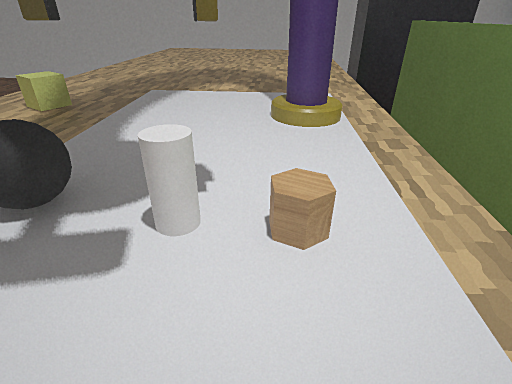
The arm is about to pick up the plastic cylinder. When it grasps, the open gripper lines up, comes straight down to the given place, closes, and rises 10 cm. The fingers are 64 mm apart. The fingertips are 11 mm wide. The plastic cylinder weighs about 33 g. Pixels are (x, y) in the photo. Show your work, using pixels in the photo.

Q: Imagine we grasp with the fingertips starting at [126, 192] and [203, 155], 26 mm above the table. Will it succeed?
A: Way in: clear.
The fingers overlap it by 33 mm from their tips.
They only catch its edge, so the first finger pushes it aside.
Answer: No.
